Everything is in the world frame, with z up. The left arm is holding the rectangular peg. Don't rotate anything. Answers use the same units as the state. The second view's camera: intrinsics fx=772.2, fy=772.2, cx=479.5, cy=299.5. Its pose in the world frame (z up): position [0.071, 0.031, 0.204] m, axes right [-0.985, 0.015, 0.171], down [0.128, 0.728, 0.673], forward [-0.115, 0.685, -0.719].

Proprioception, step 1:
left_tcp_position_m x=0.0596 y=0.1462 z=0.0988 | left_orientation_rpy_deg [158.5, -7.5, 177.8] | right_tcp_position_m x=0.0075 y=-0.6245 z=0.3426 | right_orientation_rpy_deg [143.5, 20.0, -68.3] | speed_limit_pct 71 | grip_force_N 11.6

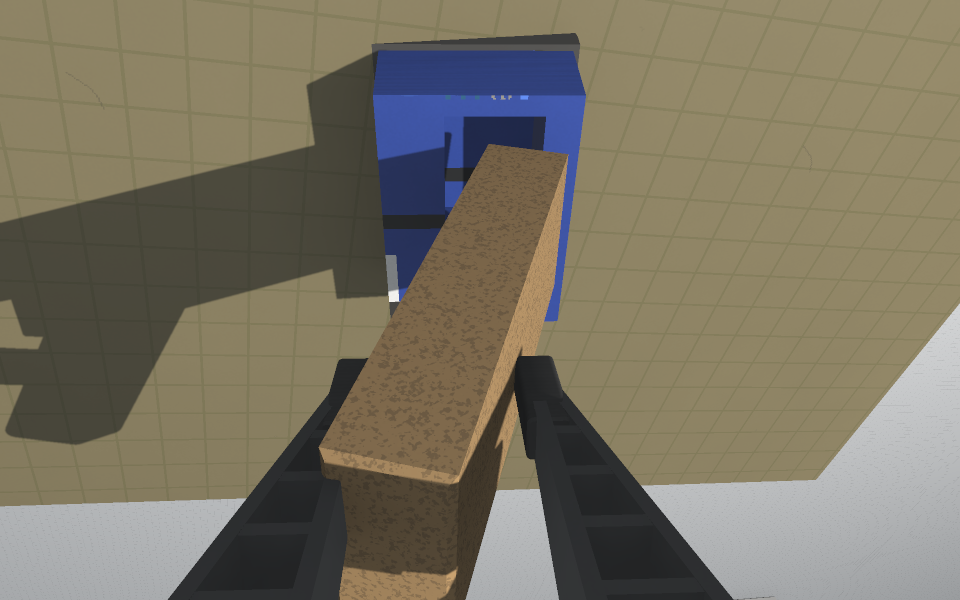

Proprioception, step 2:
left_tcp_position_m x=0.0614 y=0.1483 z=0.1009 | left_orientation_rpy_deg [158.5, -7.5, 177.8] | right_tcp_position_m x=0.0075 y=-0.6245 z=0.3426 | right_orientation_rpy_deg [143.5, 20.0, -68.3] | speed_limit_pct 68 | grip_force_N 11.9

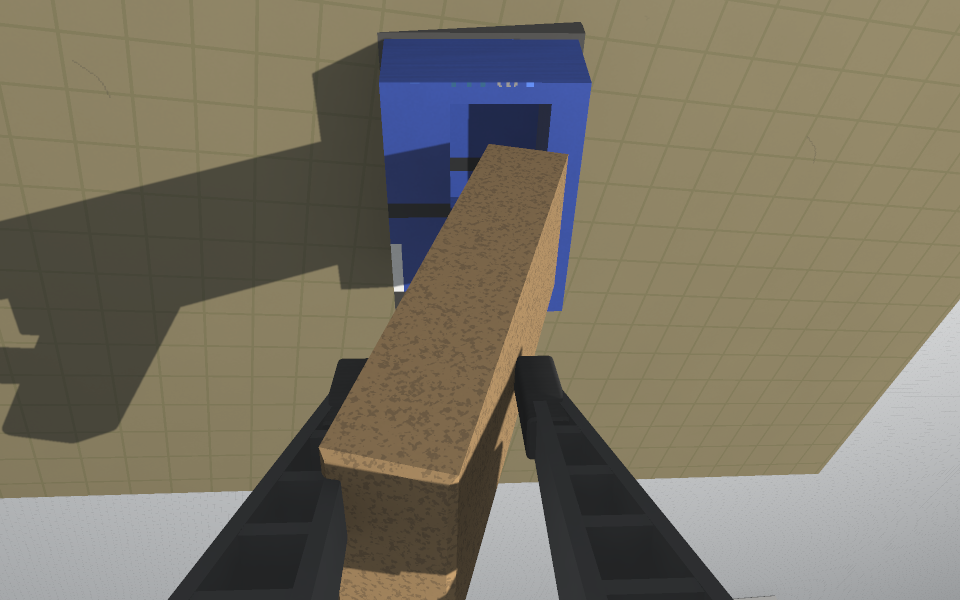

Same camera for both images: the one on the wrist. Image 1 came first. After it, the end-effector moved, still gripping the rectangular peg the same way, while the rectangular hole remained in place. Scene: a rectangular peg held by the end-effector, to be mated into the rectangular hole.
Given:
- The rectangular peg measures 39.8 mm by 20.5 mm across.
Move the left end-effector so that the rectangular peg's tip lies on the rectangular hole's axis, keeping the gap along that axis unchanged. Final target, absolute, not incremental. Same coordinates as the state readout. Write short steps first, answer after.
Now at x=0.0614 y=0.1483 z=0.1009
Move by x=0.0064 y=-0.0049 z=-0.0009
x: 0.0614 + 0.0064 = 0.0678
y: 0.1483 - 0.0049 = 0.1434
z: 0.1009 - 0.0009 = 0.1000
Final answer: x=0.0678 y=0.1434 z=0.1000
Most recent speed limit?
68%
